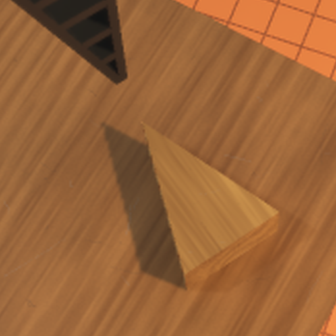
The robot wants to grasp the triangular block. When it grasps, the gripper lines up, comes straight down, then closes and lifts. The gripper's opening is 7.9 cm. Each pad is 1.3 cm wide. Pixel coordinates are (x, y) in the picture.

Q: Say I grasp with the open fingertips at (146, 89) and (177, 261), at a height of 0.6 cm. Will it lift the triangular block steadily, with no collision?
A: No.
